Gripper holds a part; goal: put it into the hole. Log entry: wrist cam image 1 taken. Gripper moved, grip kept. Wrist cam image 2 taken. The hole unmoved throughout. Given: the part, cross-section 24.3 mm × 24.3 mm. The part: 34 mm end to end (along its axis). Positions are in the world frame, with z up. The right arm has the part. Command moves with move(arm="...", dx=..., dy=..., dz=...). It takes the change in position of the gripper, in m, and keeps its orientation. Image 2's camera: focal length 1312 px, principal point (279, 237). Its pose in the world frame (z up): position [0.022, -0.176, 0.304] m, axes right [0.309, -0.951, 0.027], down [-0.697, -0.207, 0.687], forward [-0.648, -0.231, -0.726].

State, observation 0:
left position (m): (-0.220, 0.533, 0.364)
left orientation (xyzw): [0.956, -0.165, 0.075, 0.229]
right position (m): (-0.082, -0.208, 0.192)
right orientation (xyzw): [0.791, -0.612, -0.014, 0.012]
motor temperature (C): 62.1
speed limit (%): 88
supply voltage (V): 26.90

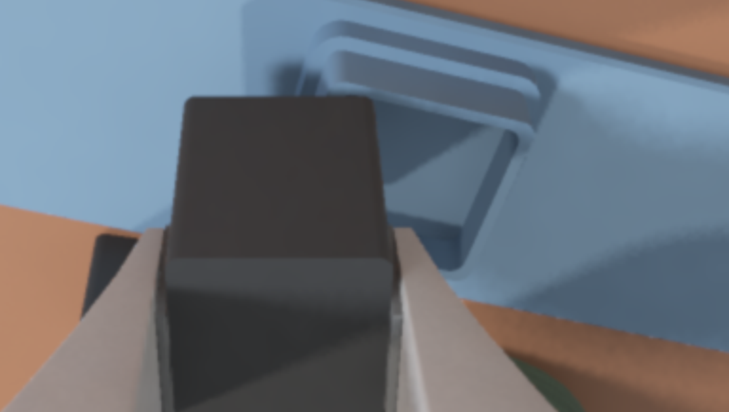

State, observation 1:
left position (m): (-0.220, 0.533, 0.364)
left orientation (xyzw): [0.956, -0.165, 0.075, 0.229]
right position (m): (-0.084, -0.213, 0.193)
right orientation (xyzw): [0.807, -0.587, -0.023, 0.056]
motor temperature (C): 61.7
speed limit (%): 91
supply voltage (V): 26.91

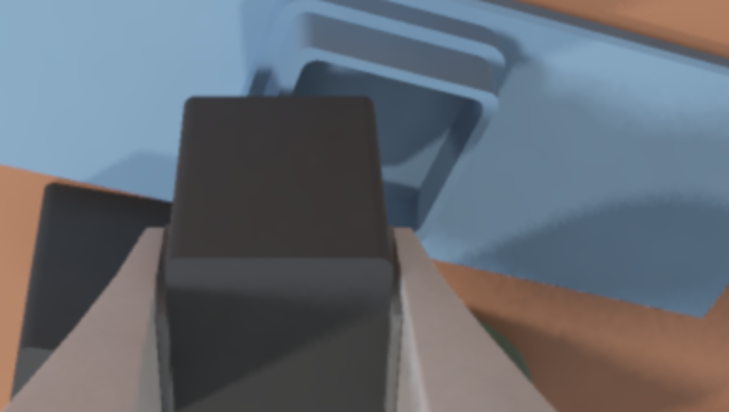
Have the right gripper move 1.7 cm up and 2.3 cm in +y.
move(arm="right", dx=0.000, dy=0.023, dz=0.017)

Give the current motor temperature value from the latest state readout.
61.7 C
